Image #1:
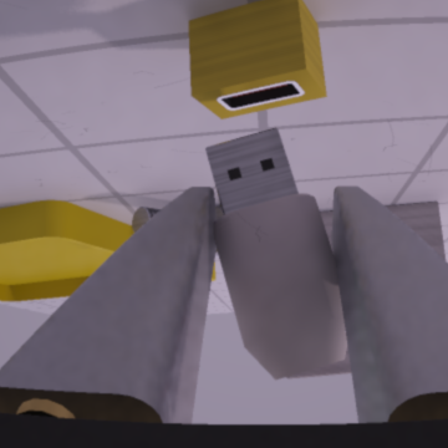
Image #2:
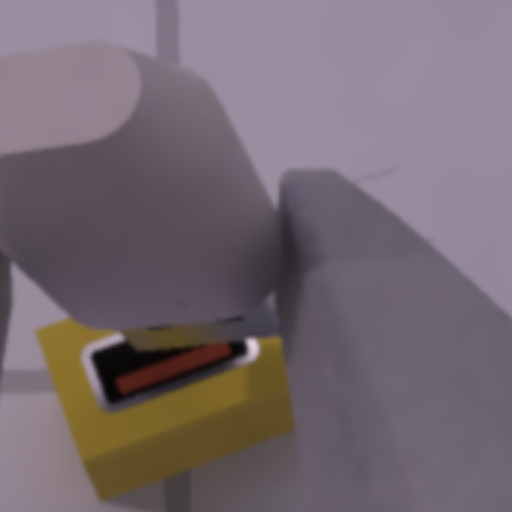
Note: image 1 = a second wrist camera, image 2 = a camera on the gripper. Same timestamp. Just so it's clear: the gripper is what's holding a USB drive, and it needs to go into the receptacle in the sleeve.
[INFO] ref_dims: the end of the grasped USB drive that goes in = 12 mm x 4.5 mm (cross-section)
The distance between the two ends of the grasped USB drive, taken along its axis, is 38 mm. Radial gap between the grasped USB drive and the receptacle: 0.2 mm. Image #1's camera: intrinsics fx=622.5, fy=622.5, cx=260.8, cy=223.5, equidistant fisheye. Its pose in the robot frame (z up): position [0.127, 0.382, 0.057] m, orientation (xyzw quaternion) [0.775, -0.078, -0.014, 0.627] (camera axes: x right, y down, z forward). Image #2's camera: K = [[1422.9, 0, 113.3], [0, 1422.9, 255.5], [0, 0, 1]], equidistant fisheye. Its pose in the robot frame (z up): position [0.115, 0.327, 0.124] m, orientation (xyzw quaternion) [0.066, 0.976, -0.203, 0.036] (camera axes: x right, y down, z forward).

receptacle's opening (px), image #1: x=260, y=95
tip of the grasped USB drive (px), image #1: x=241, y=141
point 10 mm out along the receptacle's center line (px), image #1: x=265, y=152
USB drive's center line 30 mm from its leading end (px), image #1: x=295, y=321
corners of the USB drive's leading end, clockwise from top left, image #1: x=204, y=146, x=277, y=126, x=277, y=137, x=207, y=156
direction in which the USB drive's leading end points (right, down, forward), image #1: [-0.28, -0.93, 0.24]
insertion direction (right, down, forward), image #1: [-0.08, -0.97, 0.21]
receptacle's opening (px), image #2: x=169, y=353
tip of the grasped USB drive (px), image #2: x=210, y=316
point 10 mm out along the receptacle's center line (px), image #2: x=161, y=309
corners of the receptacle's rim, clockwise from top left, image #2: x=88, y=353, x=229, y=300, x=251, y=353, x=108, y=406
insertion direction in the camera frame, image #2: [0.10, 0.39, 0.91]
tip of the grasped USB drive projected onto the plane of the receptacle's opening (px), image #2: x=213, y=350
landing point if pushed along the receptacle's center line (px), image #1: x=238, y=98
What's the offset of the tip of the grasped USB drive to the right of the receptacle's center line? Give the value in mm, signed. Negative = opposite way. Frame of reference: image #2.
3.6
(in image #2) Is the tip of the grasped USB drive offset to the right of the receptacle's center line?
yes
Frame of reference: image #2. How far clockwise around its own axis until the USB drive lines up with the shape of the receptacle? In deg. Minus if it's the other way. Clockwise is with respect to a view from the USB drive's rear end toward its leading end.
-20
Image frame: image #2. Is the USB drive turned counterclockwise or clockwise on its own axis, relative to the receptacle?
clockwise
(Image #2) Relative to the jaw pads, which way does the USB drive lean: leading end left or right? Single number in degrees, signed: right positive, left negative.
16
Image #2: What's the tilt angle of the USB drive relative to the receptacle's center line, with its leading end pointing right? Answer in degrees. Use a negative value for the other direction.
12
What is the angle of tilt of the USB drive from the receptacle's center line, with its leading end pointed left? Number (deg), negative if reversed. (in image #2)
-12
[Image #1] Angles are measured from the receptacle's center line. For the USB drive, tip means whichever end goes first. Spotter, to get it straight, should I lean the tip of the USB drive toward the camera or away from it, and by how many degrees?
Toward the camera, 2°
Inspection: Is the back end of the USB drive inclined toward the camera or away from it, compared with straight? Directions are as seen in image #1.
The back end is inclined 2° toward the camera.
